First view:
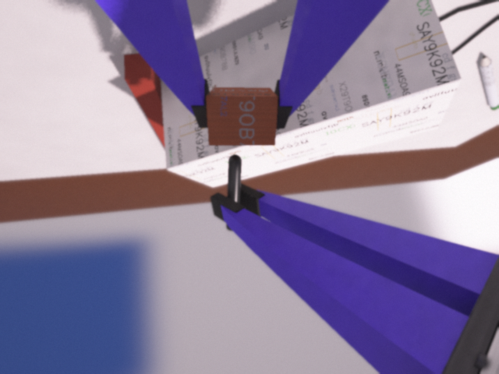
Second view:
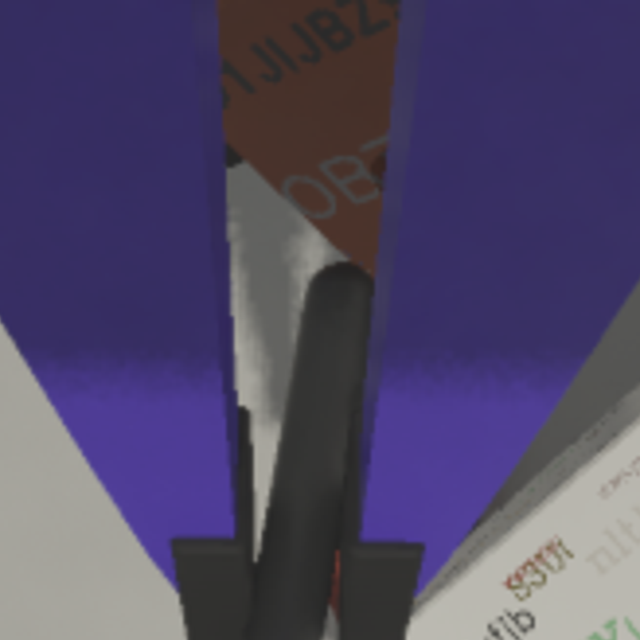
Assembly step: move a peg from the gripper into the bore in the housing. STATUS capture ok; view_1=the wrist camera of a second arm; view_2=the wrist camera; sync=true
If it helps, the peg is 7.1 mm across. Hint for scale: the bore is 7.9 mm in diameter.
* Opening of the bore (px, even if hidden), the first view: (241, 132)
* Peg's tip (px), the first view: (235, 154)
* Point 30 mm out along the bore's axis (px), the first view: (241, 187)
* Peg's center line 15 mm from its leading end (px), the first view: (234, 181)
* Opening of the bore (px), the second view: (412, 176)
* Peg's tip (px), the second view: (348, 268)
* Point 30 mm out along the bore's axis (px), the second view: (353, 470)
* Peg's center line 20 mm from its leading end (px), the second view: (311, 477)
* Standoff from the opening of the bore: 11 mm
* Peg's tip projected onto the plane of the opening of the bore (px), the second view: (369, 166)
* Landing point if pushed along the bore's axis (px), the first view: (235, 133)

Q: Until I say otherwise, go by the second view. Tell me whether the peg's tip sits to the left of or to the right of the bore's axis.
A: Left

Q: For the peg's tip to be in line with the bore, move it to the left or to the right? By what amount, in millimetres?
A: Right, 4 mm

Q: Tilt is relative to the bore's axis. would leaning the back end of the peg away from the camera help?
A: no

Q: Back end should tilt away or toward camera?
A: toward

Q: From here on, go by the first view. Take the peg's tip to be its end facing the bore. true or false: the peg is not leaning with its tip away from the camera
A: true

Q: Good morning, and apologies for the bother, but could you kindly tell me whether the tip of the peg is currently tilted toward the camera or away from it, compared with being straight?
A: Toward
